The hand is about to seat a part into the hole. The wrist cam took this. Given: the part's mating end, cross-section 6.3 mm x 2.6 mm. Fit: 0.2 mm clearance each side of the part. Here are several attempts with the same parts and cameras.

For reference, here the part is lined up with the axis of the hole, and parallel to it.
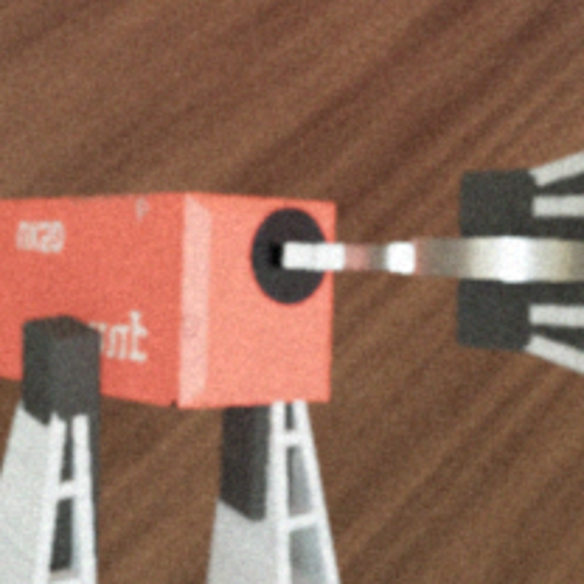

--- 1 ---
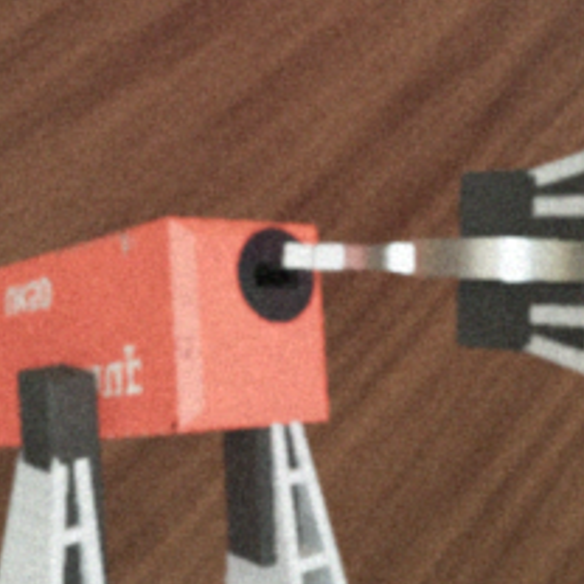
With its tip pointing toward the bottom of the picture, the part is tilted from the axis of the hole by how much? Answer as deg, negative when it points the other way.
-9

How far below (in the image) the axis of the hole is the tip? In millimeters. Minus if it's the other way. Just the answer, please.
-1.9

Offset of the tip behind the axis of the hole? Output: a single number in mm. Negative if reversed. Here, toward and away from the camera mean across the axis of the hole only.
0.4

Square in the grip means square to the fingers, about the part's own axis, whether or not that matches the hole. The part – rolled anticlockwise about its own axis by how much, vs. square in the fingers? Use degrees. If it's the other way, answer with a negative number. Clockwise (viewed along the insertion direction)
0

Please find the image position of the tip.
(290, 256)

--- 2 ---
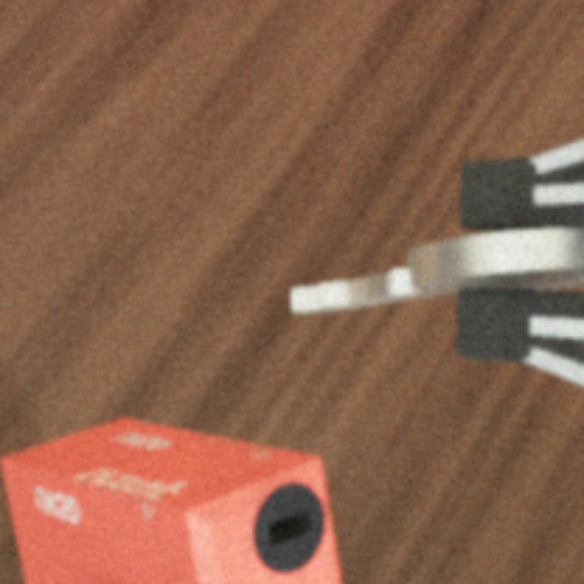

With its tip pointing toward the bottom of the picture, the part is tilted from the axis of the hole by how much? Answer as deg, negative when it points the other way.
7

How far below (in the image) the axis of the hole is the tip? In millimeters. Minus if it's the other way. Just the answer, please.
-28.5

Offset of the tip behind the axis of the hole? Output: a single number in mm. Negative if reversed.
-13.8

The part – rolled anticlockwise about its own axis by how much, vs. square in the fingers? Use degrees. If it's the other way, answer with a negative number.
0

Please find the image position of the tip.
(298, 302)

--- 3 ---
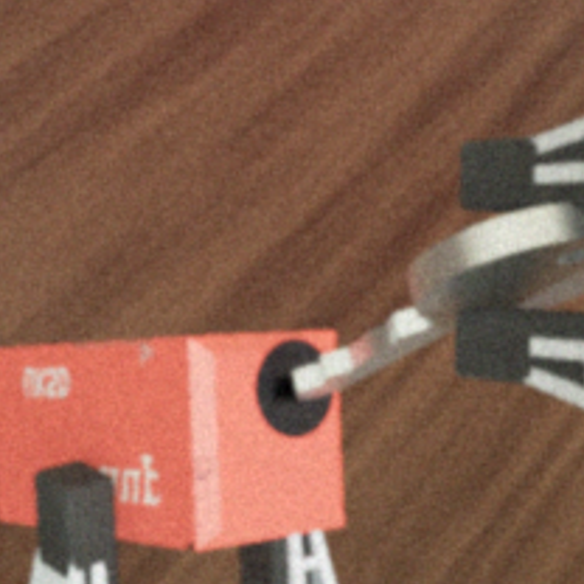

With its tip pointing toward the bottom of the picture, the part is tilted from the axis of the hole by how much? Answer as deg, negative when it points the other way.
18

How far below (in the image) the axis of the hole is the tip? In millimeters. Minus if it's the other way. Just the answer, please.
0.1

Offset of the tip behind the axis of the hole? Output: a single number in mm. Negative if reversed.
-1.3

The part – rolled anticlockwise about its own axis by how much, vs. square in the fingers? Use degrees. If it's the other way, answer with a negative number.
0

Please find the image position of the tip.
(301, 388)

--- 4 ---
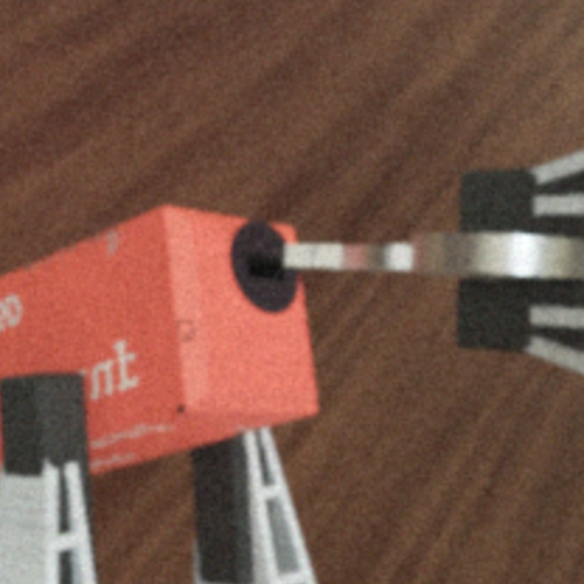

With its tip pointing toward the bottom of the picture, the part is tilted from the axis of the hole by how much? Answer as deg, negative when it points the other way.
-13

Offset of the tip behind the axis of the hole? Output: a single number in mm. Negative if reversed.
-1.4

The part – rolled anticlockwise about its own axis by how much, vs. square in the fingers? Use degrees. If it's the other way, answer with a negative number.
-3

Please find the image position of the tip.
(290, 256)

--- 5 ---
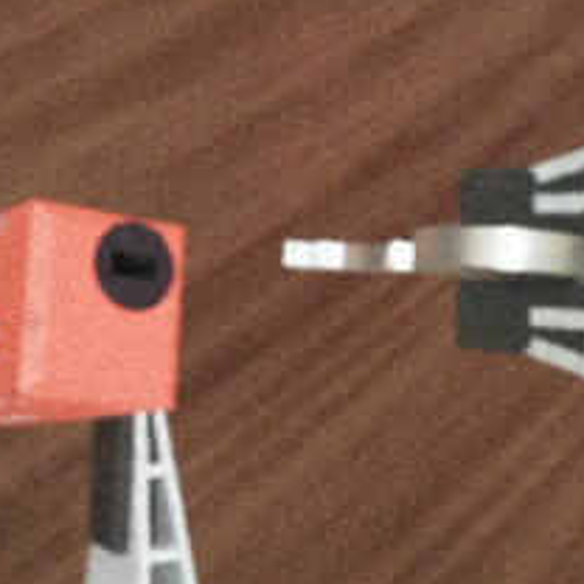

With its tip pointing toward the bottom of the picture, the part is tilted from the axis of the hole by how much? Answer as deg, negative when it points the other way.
-9

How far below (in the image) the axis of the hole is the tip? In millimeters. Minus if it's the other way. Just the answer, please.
3.5

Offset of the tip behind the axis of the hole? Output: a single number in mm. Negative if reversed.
7.6

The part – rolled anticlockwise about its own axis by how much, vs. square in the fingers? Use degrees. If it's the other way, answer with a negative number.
-5

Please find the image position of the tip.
(290, 255)
